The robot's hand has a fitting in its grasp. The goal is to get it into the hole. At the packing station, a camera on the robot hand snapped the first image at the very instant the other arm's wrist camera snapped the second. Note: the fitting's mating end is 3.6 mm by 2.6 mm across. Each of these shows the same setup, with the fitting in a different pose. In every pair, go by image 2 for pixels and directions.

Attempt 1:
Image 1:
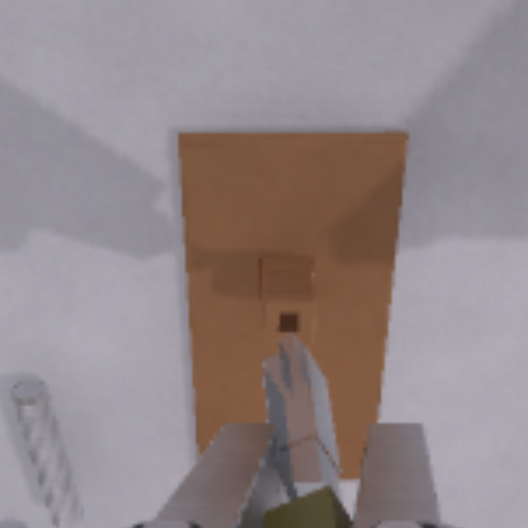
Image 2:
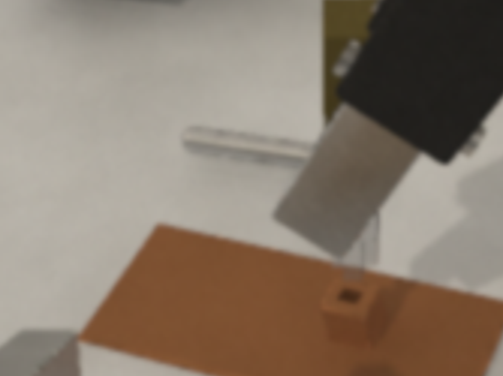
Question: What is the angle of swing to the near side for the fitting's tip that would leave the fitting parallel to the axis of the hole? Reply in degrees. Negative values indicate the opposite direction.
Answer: 6
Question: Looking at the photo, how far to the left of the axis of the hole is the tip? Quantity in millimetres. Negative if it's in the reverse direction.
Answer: -1.3
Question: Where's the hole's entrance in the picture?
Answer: [349, 295]
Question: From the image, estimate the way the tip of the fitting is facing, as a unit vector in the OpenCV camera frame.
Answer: [-0.06, 0.63, 0.77]

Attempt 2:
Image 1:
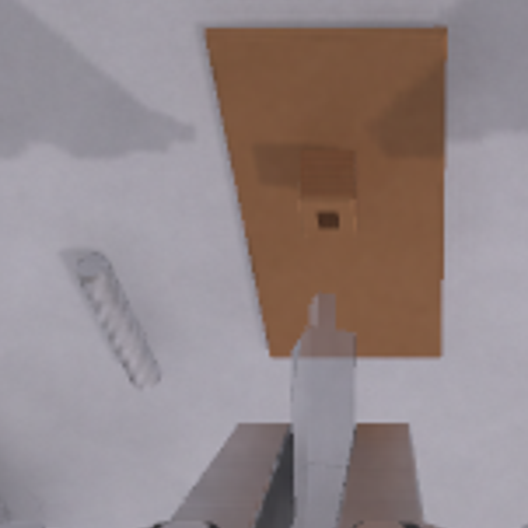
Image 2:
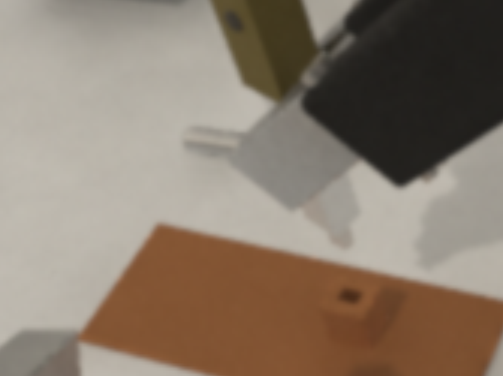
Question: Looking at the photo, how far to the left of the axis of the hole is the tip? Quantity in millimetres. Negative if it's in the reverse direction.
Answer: -1.0
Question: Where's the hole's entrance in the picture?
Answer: [349, 295]
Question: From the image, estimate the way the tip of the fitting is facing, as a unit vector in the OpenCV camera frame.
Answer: [0.19, 0.67, 0.71]

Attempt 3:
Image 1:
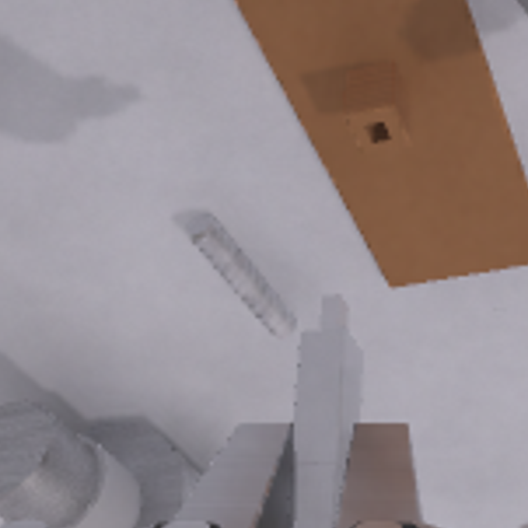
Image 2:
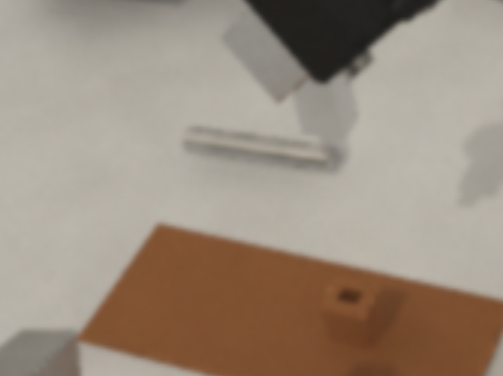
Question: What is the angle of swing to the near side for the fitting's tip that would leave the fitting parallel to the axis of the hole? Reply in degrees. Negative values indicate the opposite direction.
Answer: -3
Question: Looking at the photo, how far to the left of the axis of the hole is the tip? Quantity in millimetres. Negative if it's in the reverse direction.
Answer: -3.3
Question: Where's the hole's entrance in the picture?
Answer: [349, 295]
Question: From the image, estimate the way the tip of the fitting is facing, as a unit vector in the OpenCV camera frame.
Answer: [0.13, 0.71, 0.69]
